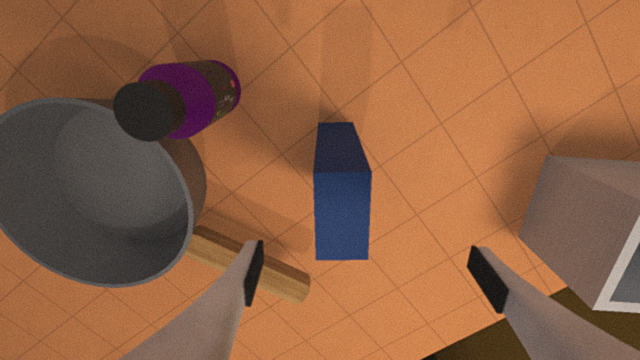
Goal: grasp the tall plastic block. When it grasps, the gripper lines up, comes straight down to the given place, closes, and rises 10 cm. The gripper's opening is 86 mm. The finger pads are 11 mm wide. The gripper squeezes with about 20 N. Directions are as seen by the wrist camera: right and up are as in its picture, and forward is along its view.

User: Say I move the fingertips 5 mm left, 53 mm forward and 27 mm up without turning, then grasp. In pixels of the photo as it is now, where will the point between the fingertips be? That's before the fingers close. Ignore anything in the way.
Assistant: [344, 187]

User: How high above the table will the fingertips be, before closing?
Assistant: 81 mm

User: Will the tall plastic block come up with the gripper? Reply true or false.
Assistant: true
